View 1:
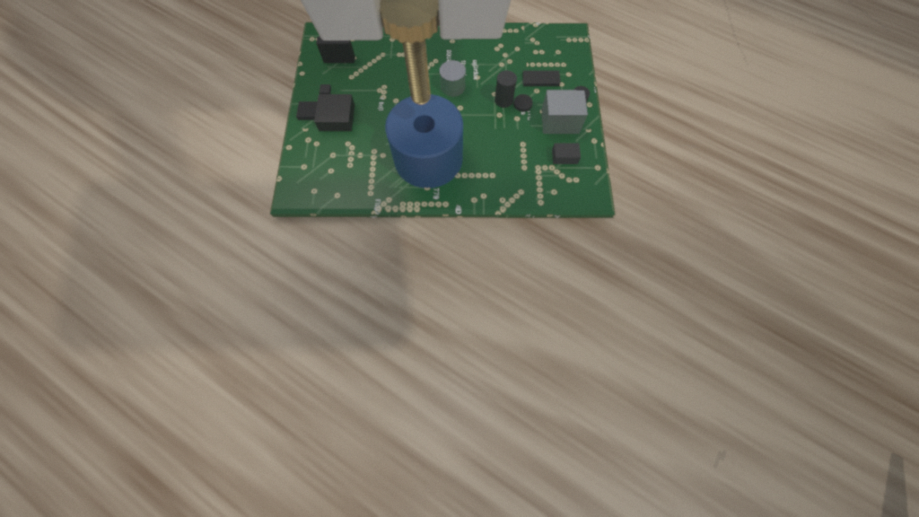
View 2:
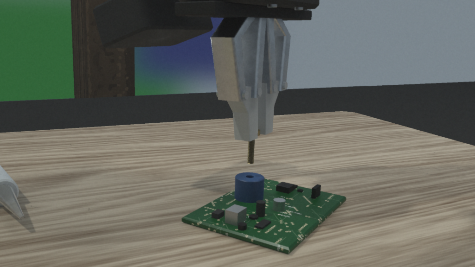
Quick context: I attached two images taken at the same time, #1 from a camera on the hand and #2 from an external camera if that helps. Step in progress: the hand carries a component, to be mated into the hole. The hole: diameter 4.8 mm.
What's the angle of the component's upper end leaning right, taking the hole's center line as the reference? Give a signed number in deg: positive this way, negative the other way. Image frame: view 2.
0
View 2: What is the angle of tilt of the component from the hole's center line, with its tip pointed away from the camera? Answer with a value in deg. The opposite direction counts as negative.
0
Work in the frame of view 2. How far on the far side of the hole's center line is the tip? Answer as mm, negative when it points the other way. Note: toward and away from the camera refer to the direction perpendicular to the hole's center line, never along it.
0
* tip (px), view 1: (420, 97)
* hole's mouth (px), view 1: (424, 123)
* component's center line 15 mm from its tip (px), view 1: (412, 32)
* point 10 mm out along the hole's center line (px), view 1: (420, 90)
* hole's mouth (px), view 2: (249, 176)
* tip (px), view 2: (250, 163)
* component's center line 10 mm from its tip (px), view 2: (251, 146)
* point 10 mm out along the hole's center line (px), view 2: (250, 160)
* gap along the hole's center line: 8 mm
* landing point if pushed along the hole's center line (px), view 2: (249, 176)
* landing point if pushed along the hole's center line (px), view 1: (424, 124)
